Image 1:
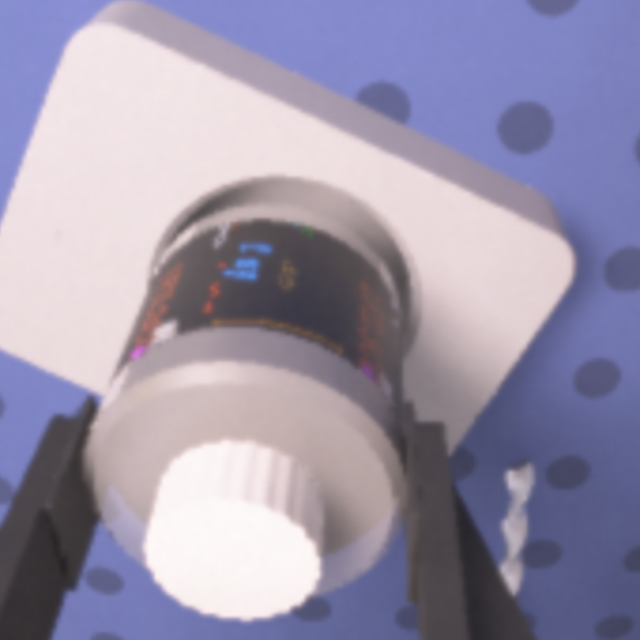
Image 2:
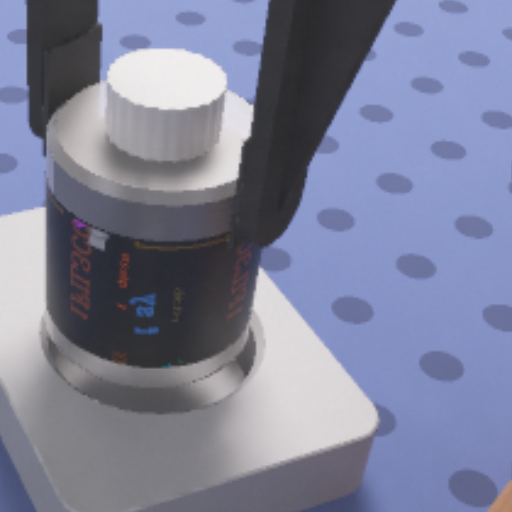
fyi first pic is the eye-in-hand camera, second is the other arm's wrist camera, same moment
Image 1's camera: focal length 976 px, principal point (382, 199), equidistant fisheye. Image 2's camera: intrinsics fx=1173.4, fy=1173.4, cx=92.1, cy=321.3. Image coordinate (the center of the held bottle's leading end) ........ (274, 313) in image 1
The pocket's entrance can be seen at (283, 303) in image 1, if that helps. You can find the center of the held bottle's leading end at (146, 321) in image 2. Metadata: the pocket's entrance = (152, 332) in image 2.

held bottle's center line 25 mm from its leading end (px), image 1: (260, 390)
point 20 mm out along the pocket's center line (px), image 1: (273, 361)
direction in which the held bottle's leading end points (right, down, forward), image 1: [0.00, -0.42, 0.91]
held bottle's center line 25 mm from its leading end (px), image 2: (153, 238)
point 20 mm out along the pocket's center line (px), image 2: (158, 267)
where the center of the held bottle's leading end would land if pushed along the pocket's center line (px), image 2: (145, 330)
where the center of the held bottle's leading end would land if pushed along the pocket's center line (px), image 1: (275, 306)
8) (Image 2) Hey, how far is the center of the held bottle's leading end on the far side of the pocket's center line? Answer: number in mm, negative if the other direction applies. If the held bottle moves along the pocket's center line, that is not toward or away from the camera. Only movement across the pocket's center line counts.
0
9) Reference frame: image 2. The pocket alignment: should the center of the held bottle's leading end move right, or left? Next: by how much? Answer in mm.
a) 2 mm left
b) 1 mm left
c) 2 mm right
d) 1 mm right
c
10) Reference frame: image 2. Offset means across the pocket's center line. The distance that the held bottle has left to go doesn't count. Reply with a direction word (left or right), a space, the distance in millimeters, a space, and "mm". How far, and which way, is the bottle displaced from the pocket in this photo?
left 2 mm
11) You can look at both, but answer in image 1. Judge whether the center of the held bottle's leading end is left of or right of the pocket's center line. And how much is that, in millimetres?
1 mm left
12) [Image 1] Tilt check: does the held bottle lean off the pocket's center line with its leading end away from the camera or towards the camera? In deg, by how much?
0 degrees
